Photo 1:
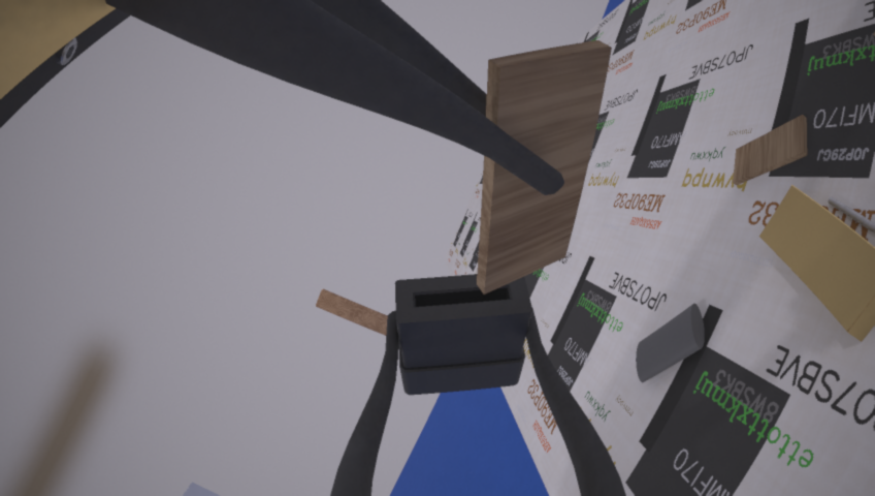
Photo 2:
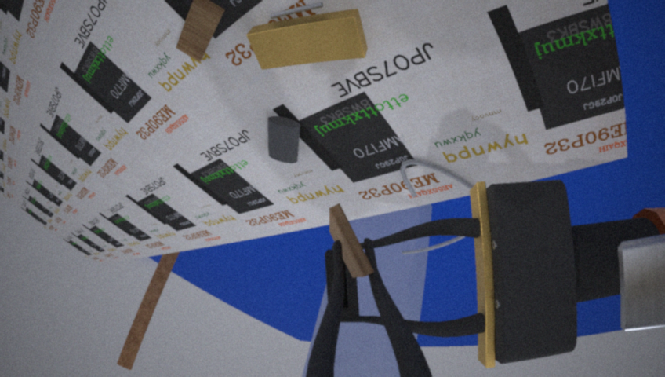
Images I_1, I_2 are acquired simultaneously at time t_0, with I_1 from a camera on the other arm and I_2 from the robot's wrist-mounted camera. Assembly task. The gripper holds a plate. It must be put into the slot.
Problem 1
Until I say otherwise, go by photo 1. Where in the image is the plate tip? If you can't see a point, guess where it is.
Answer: [522, 270]
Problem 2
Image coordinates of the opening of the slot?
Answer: [462, 295]
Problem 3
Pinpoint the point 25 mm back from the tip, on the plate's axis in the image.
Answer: [533, 205]
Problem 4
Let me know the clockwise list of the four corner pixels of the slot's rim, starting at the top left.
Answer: [414, 293], [507, 286], [510, 297], [415, 305]
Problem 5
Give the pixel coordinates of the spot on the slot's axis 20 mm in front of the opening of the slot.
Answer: [463, 251]
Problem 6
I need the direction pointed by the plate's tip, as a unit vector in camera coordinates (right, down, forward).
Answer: [0.02, 0.68, 0.73]
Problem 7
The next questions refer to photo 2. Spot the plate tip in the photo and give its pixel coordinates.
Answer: [344, 252]
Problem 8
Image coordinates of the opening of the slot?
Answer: [342, 283]
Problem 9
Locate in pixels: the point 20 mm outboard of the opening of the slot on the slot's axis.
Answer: [344, 284]
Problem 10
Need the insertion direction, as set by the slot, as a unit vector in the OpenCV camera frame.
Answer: [-0.01, 0.25, 0.97]
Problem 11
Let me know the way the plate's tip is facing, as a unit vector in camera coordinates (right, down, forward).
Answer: [-0.01, 0.25, 0.97]
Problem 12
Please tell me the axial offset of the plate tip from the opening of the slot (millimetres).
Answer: 11.6
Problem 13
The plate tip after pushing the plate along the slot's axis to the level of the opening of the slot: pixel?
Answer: [343, 254]
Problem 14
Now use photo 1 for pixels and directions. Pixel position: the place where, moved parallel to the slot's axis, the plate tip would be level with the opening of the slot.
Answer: [518, 295]
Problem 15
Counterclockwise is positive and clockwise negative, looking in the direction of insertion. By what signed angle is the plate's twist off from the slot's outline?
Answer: +23°
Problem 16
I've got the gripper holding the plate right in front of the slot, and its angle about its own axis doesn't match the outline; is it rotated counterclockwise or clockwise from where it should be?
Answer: It's rotated 23° counterclockwise from where it should be.
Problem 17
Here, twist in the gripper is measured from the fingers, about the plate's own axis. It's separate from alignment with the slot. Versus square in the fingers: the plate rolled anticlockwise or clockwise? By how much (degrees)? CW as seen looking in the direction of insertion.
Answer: 23 degrees anticlockwise
